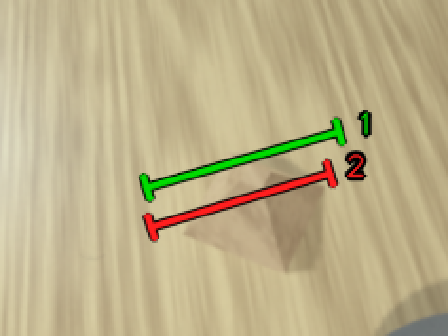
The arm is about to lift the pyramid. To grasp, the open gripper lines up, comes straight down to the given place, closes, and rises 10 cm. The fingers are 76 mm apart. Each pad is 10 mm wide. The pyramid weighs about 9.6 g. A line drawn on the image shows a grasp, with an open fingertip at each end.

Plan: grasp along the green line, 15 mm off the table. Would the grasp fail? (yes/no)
yes
